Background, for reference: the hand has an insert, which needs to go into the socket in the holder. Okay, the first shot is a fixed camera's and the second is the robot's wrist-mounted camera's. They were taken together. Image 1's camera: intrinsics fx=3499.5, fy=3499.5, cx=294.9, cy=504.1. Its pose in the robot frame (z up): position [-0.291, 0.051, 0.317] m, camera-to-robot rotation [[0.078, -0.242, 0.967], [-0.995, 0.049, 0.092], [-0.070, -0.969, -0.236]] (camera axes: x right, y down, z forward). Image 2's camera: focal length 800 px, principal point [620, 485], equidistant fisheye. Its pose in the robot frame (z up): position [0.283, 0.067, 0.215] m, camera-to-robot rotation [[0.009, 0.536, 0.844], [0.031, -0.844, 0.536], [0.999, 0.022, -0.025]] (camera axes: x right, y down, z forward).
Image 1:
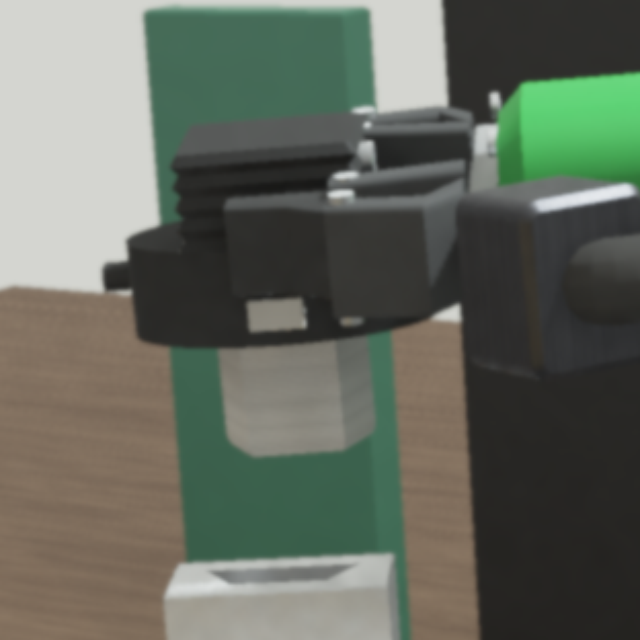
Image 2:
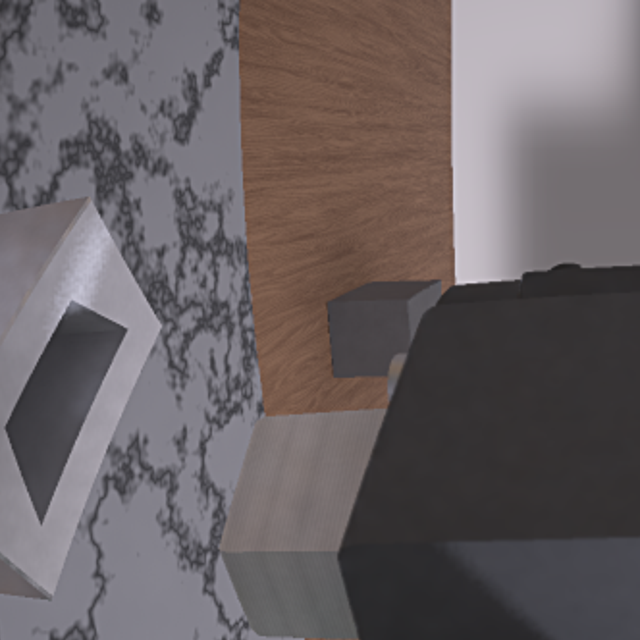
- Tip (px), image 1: [300, 445]
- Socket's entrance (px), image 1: [280, 574]
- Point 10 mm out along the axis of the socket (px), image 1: [276, 523]
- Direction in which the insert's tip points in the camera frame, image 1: [0.10, 0.95, 0.30]
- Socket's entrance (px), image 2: [62, 391]
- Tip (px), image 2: [256, 506]
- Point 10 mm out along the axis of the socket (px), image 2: [126, 388]
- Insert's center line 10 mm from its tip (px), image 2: [330, 503]
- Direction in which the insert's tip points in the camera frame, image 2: [-1.00, 0.03, 0.07]
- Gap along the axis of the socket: 0.0206 m
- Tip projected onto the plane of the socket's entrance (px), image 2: [122, 501]
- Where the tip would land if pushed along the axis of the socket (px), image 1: [307, 549]
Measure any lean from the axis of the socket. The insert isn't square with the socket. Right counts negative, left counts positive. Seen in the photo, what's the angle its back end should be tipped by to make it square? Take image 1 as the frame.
-2°
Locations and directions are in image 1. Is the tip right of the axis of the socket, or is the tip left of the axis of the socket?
Right
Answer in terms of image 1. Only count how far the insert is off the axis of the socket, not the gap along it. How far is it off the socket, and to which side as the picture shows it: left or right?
5.5 mm to the right
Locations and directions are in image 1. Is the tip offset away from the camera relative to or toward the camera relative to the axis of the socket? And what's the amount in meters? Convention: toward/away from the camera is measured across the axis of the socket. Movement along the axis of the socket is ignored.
Away, 0.0175 m
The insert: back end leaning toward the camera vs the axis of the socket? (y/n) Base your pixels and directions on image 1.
Yes
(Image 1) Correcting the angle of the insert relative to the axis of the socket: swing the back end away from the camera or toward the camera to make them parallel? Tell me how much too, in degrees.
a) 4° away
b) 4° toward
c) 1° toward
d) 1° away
a
